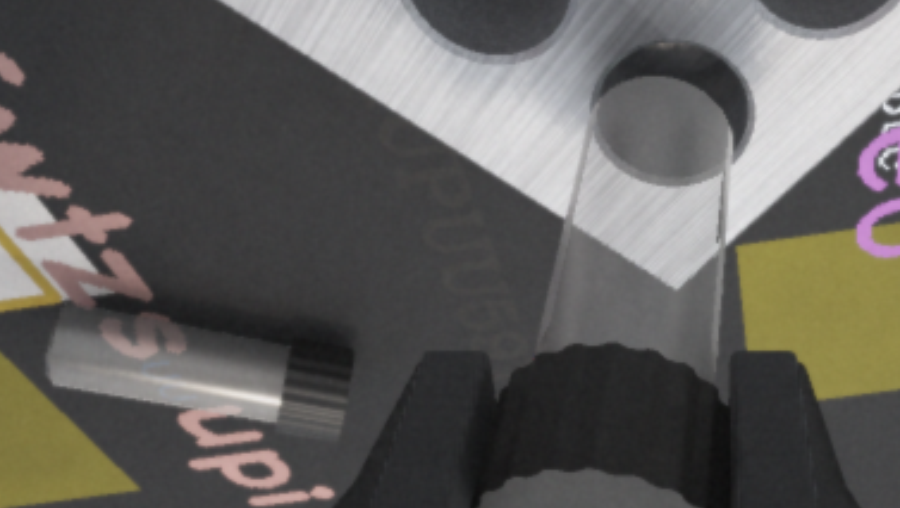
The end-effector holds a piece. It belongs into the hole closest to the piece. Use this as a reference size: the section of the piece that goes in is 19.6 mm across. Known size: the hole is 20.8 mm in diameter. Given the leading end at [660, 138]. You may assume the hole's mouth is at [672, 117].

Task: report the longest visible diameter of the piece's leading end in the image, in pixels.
132 px
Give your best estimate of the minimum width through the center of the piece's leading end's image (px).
111 px
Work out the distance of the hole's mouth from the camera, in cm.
14.5 cm
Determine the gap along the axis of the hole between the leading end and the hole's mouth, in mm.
4 mm
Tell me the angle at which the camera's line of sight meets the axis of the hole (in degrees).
32.4°
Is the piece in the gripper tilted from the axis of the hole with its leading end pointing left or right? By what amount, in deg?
Right, 4.2°
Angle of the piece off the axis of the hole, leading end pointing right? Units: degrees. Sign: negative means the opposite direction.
4.2
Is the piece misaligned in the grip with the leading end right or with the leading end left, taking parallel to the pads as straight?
Right
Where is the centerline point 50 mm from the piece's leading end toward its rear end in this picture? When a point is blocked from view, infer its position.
[616, 425]
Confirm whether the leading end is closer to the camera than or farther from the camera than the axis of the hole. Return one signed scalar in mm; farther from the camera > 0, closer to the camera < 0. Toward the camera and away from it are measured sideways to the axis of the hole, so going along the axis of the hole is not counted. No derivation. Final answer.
0
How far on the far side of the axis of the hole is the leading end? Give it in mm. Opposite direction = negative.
0
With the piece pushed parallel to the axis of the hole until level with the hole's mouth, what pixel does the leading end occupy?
[660, 119]
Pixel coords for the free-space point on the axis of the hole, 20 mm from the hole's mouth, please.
[671, 208]
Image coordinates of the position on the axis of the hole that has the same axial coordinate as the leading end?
[672, 136]
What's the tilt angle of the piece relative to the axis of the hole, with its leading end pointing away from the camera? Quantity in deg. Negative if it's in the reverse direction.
-1.4
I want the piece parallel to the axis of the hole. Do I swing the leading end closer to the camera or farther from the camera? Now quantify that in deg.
Farther, 1.4°
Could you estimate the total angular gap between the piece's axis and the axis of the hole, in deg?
4.4°
